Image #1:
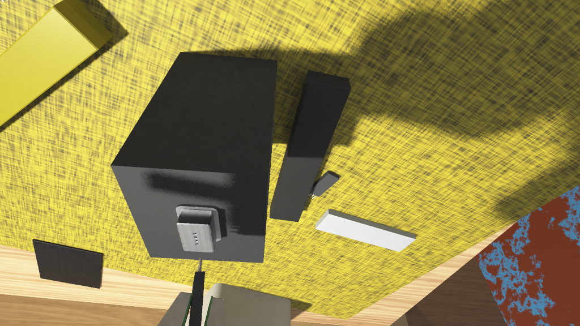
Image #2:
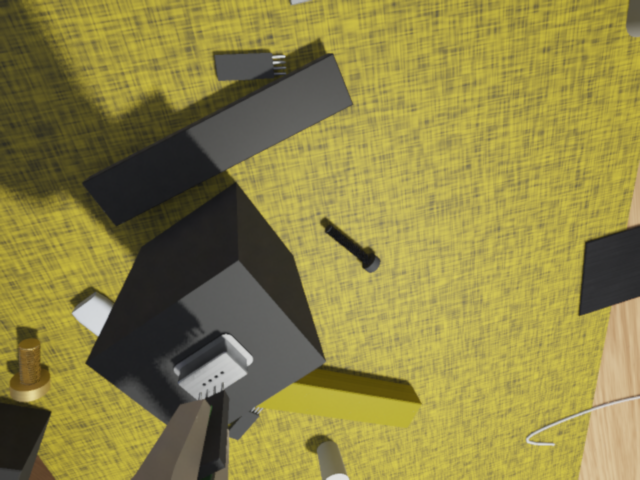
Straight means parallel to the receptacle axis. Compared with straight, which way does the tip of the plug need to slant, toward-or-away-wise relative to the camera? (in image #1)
Away from the camera
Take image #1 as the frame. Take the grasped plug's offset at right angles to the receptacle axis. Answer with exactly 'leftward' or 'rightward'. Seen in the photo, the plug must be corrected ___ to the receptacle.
leftward
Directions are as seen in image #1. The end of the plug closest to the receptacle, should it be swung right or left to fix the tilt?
It should be swung right.
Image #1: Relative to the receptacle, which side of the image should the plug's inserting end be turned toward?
Right
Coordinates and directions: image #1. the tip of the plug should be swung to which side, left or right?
right
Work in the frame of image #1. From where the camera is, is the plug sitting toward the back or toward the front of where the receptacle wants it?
back
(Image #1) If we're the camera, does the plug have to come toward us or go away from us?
toward us
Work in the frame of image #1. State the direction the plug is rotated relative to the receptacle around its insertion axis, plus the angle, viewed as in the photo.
clockwise, 12°
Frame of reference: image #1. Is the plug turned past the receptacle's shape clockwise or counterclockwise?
clockwise
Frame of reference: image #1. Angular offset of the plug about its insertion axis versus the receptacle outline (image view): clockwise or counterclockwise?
clockwise
